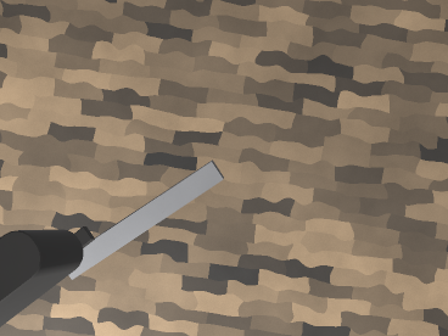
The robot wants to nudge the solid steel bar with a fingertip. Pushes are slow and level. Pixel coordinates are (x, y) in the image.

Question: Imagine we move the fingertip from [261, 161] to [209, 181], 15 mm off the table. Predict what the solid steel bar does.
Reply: It slides along with almost no turn.
